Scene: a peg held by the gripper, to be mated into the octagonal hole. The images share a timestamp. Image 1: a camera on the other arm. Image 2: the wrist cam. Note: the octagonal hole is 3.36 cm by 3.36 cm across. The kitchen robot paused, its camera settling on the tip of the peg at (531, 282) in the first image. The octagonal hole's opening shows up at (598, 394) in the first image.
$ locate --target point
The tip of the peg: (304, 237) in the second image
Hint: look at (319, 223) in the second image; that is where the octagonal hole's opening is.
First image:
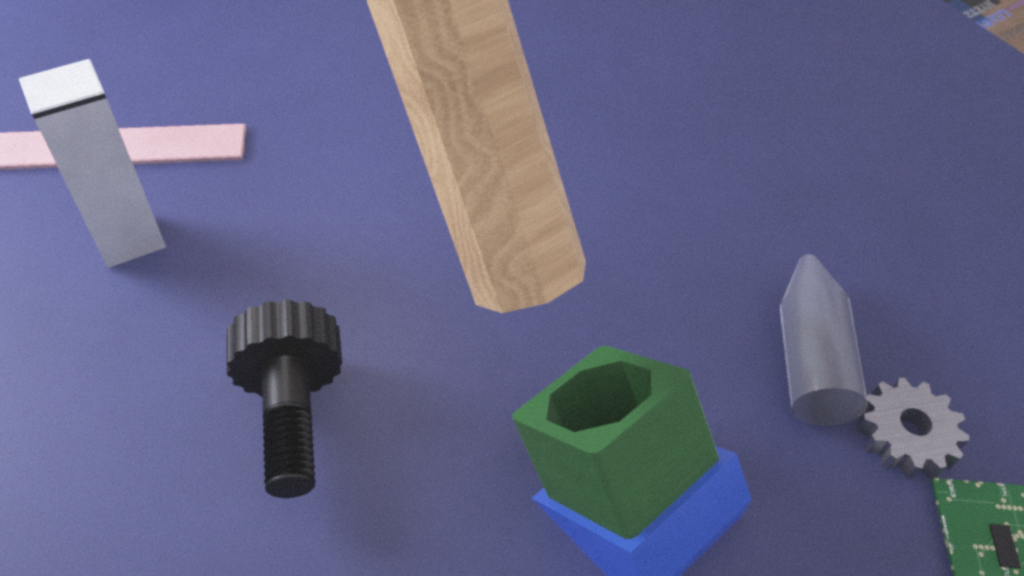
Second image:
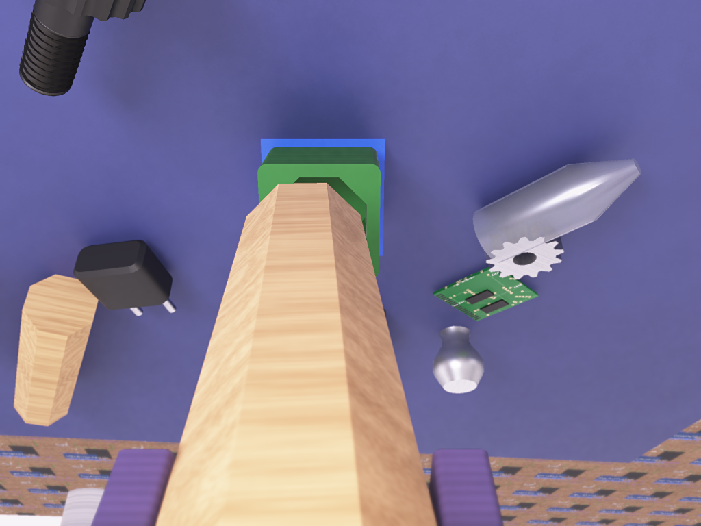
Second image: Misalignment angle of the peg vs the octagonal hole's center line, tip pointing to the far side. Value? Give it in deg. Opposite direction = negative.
0

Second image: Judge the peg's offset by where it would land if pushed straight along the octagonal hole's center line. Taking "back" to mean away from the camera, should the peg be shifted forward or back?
back

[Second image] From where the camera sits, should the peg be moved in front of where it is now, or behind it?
behind

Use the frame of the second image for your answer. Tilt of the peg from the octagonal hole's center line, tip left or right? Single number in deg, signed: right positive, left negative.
-4

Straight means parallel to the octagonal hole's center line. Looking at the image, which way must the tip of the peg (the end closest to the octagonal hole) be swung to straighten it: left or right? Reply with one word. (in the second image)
right
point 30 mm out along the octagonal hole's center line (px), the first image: (566, 314)
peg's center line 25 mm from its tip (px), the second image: (303, 270)
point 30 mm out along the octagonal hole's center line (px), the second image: (315, 251)
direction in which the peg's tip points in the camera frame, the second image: [-0.06, -0.37, 0.93]
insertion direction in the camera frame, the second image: [0.00, -0.35, 0.94]
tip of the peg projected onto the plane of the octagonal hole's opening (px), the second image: (312, 200)
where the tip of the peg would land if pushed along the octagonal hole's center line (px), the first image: (576, 393)

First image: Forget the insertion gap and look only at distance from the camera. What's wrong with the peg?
Too far from the camera.

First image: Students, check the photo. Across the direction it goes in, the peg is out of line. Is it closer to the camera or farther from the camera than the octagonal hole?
Farther

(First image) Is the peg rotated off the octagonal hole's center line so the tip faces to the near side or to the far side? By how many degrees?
near side, 1 degree
